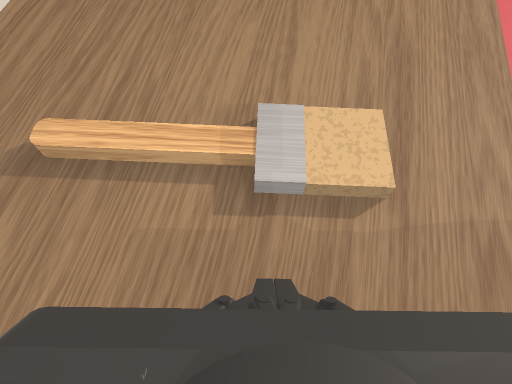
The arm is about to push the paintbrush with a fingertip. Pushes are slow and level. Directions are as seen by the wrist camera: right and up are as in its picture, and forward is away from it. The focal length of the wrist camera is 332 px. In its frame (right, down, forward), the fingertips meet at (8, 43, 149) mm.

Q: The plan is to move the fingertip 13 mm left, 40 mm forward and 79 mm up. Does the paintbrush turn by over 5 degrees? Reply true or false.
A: false

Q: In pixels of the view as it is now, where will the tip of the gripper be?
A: (246, 130)

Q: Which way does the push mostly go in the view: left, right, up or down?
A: up
